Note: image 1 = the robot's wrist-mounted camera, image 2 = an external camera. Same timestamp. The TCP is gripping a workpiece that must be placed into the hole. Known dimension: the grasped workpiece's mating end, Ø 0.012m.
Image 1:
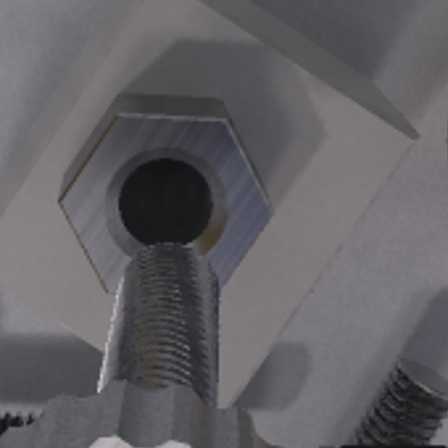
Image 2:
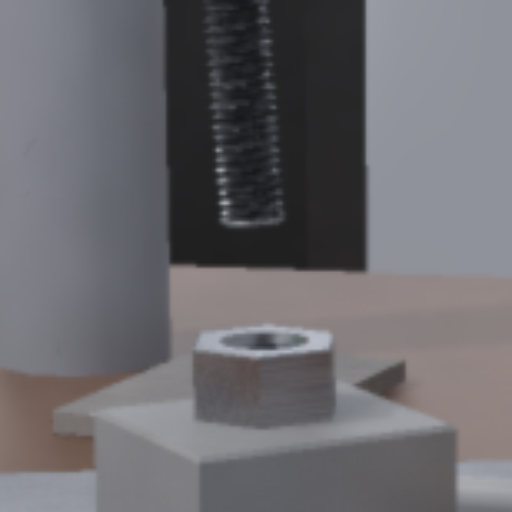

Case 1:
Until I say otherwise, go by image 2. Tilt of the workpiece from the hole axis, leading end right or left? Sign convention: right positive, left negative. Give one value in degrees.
3
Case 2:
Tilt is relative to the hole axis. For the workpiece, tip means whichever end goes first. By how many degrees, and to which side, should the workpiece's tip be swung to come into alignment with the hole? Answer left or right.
3 degrees, left
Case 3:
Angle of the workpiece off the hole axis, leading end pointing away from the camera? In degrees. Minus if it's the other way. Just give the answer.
-1
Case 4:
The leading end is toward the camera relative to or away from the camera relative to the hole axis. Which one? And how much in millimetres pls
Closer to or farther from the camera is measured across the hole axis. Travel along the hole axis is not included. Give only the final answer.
Toward, 2.8 mm
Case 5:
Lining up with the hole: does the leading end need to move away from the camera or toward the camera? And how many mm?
Away, 2.8 mm
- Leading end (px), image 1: (169, 288)
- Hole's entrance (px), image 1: (166, 208)
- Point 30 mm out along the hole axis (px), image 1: (171, 280)
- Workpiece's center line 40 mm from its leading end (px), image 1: (153, 440)
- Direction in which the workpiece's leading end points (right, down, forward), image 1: [0.06, -0.18, 0.98]
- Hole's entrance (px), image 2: (264, 340)
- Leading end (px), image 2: (253, 221)
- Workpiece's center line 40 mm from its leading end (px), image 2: (236, 5)
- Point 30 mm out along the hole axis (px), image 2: (261, 182)
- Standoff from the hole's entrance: 23.2 mm
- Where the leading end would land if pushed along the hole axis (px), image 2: (255, 343)
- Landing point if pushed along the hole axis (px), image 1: (165, 231)
